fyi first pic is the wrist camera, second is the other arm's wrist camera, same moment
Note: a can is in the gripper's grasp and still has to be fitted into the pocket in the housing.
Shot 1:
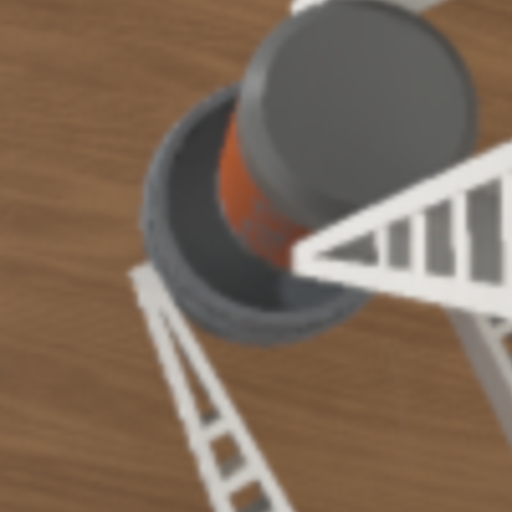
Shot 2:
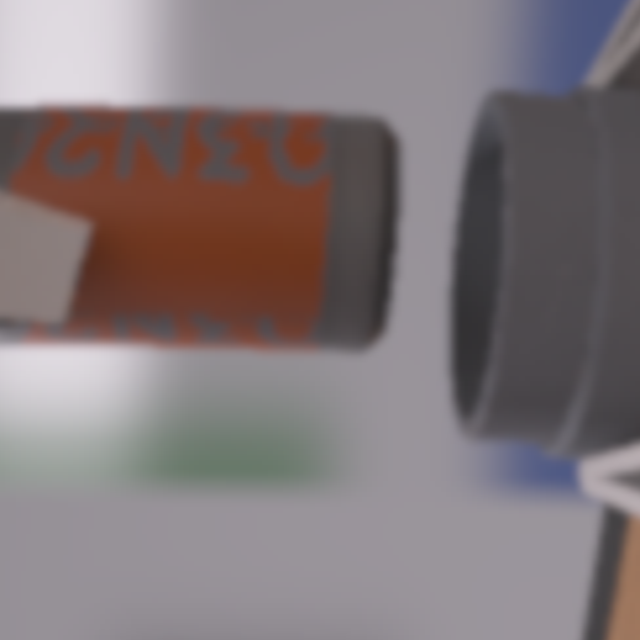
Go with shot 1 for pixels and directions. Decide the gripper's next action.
It's lined up and straight, so slide it straight in.
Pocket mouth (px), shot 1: (280, 198)
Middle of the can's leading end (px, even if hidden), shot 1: (306, 190)
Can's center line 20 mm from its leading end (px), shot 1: (326, 160)
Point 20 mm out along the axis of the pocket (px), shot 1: (297, 172)
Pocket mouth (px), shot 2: (474, 263)
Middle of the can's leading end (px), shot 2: (389, 235)
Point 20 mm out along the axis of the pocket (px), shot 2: (290, 253)
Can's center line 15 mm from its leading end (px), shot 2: (249, 229)
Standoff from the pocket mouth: 9.5 mm
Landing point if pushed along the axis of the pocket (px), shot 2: (477, 241)
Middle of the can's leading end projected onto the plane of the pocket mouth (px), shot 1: (298, 202)
